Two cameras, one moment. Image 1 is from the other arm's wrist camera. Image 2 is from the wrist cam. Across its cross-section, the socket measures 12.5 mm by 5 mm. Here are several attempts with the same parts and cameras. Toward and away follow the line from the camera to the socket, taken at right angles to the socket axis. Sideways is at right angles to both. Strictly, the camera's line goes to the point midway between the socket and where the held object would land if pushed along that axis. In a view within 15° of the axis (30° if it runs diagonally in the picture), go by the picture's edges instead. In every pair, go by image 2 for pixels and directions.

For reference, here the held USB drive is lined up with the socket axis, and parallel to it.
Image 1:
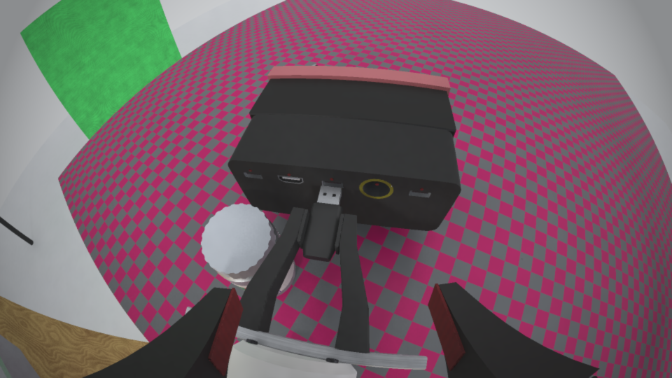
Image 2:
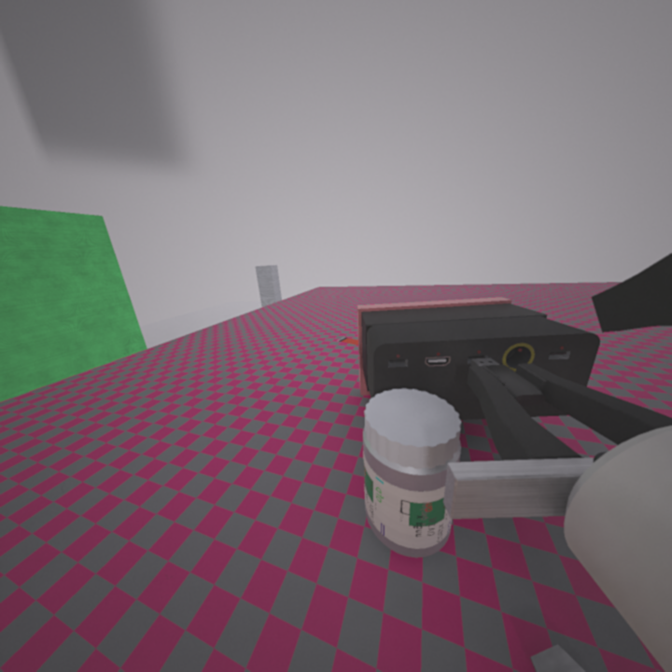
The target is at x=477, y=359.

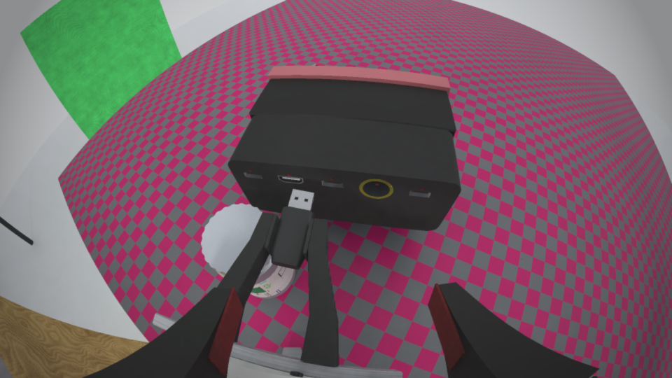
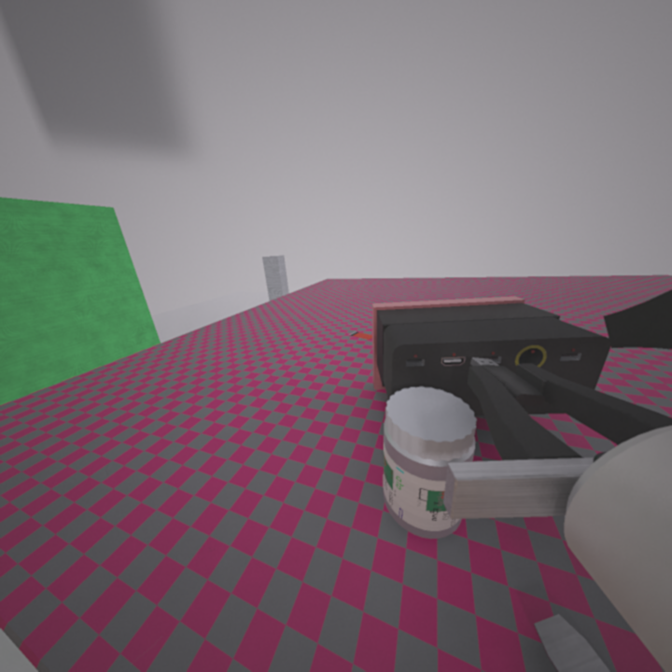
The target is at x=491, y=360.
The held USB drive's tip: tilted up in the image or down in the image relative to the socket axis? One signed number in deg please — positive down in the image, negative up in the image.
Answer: 3

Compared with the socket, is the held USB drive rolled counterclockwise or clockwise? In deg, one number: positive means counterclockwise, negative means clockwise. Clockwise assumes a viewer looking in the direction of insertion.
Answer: -9

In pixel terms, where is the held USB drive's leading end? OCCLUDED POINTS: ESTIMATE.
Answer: x=480, y=361

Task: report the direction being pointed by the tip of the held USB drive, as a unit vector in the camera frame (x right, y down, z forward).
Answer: [0.02, -0.32, 0.95]

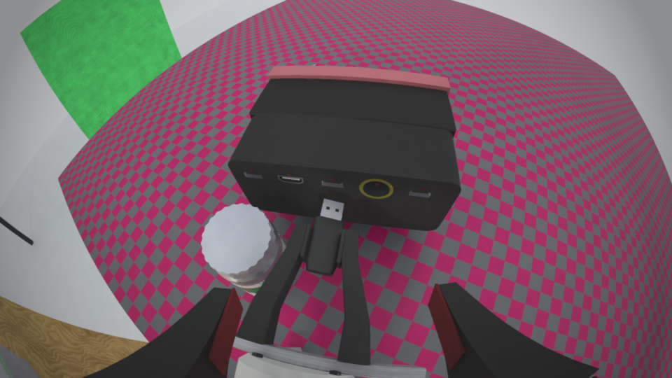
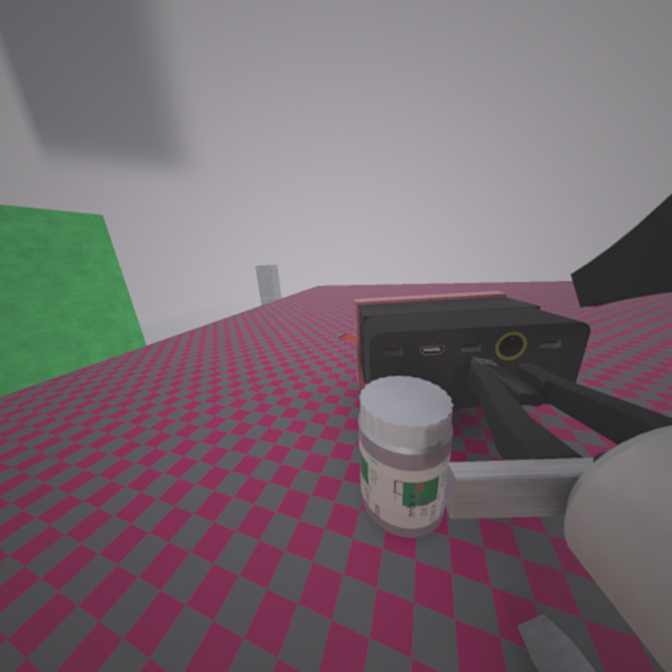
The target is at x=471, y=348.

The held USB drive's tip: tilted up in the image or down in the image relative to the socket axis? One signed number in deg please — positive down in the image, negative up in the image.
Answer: 0

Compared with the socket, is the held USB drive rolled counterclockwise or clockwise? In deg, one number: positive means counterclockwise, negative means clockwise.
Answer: -14

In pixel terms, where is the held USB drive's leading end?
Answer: x=480, y=361

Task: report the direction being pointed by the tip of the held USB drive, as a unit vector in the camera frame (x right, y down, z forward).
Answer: [0.02, -0.32, 0.95]
